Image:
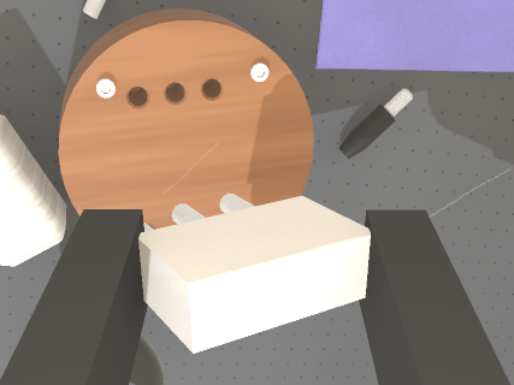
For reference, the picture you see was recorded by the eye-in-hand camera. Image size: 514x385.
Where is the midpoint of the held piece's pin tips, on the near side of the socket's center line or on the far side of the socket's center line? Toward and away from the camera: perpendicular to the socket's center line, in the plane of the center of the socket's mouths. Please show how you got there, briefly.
Tip at [181, 213], socket at [175, 92]
Gap along the axis ≈ 78.1 mm
Pushed straight in, it lands at [149, 117]
Its miss has a component of 12.4 px to the far side
Scale that way ≈ 3.11 px/mm
Offset = 12.4 / 3.11 = 4.0 mm
So: Far side
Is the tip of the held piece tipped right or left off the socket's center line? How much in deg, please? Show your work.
Tip at [181, 213]
30 mm back along its center line: [248, 261]
If it were straight, that would be at [203, 278]
The difference has a component of 48.2 px right
At about 5.37 px/mm, that's 48.2 / 5.37 = 9.0 mm
Its rear end leans asin(9.0 / 30) = 17° that way, so its tip points left
So: Left, 17 degrees
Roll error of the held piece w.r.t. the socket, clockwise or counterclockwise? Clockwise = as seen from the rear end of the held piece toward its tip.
Clockwise
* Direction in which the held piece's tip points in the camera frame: [-0.49, -0.38, 0.78]
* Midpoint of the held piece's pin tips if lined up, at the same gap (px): [220, 179]
